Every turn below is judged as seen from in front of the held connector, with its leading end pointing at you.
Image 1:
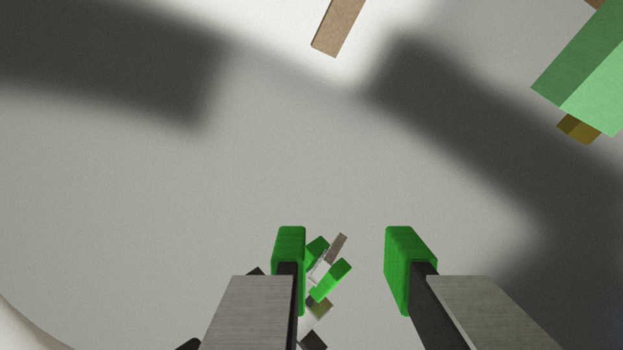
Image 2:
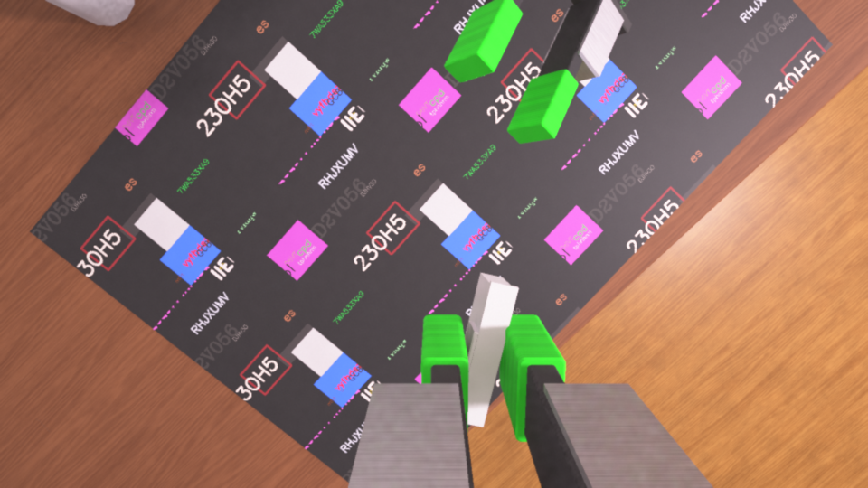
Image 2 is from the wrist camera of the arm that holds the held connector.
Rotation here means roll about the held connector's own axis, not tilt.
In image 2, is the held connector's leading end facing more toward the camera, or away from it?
Away
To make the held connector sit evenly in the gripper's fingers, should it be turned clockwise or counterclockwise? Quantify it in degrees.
Clockwise, 13°
